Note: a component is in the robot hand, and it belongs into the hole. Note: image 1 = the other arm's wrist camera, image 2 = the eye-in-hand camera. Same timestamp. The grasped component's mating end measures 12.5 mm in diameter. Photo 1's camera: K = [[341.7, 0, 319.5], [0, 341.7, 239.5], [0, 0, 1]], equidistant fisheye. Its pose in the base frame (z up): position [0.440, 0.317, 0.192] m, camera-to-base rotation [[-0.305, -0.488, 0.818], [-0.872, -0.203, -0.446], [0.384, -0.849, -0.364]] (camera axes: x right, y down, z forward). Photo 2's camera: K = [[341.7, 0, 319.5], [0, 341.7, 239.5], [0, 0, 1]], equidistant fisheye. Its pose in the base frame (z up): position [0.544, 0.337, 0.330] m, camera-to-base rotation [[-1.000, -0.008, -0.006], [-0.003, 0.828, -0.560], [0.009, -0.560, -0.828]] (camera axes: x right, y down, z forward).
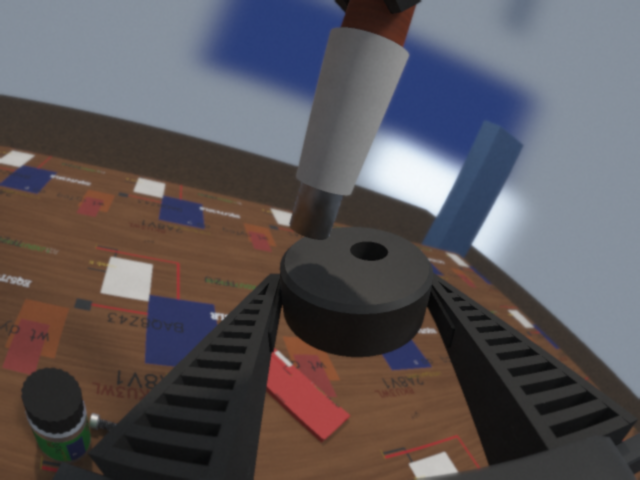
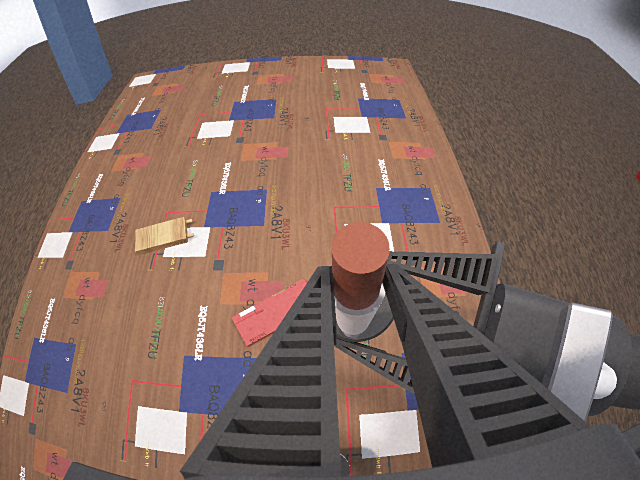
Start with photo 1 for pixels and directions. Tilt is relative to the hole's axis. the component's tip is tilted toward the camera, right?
yes
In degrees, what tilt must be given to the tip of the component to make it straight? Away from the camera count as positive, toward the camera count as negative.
+9°
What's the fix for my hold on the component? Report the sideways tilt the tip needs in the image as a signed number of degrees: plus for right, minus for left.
17°
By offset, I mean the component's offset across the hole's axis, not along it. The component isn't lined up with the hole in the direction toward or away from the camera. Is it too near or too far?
Too near
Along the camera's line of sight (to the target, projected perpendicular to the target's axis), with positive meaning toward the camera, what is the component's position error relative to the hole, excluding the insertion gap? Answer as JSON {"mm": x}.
{"mm": 7.9}
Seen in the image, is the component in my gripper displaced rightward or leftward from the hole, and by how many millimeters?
Leftward, 19.0 mm
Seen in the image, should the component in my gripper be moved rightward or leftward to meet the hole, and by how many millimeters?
Rightward, 19.0 mm
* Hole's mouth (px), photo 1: (369,250)
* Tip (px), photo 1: (308,230)
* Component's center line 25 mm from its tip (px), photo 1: (334,150)
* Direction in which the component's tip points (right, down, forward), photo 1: [-0.30, 0.89, 0.34]
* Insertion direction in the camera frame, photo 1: [0.00, 0.88, 0.48]
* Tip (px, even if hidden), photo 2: (352,326)
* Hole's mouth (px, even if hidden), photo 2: (350,289)
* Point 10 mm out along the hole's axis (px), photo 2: (351,288)
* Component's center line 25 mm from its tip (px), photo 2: (354,312)
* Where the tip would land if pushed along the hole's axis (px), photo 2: (351,325)
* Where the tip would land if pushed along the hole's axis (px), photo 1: (309,261)
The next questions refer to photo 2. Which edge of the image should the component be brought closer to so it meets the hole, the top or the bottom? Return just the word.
top
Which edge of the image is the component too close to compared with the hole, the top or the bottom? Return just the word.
bottom
